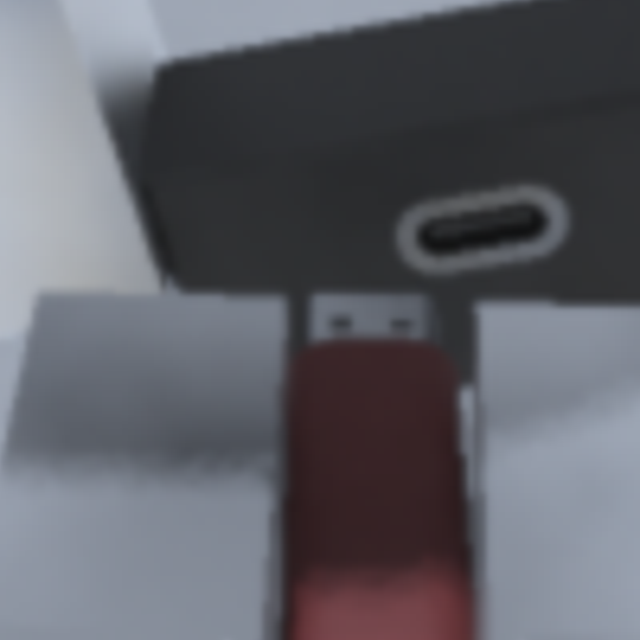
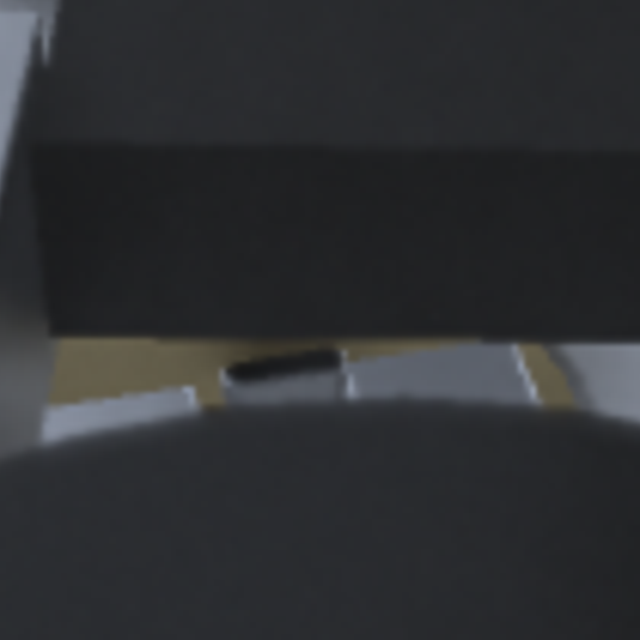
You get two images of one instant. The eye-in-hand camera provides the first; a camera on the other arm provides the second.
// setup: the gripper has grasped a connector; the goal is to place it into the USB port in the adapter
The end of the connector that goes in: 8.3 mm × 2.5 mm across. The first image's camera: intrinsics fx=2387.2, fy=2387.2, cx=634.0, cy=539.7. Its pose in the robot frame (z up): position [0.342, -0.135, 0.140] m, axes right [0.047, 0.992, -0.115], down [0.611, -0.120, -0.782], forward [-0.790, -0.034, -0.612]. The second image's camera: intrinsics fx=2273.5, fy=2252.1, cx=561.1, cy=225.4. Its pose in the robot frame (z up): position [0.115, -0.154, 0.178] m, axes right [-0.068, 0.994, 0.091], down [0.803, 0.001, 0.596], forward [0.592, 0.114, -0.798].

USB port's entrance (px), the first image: (482, 229)
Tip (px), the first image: (370, 307)
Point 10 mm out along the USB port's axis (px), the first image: (485, 316)
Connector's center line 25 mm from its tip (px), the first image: (378, 579)
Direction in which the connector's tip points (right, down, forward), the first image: [-0.10, -0.67, 0.73]
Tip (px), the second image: (283, 365)
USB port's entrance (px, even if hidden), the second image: (393, 271)
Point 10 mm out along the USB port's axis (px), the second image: (392, 383)
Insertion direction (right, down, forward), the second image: [0.05, -0.78, -0.63]
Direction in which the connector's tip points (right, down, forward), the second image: [0.03, -0.75, -0.66]
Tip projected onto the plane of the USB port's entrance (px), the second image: (281, 276)
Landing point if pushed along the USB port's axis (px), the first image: (371, 240)
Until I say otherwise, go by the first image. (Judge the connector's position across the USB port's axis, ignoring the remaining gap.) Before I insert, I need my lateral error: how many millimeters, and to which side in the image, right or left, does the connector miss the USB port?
7.2 mm, left
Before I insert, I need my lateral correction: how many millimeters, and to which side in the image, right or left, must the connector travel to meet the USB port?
7.2 mm, right
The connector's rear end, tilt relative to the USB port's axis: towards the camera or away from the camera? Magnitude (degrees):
Away, 2 degrees
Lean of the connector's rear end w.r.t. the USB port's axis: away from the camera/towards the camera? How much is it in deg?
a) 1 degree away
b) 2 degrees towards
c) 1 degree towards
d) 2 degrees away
d
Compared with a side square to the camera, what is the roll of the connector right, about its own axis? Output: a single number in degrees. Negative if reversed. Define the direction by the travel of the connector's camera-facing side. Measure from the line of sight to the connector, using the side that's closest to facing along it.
2
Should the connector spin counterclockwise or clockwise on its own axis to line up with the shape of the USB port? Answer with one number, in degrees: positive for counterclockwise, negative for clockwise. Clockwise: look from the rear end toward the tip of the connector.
14
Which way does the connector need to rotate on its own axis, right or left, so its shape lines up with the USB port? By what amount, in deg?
Left, 14 degrees
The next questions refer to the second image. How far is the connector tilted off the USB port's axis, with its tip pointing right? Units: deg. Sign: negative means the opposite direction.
-1
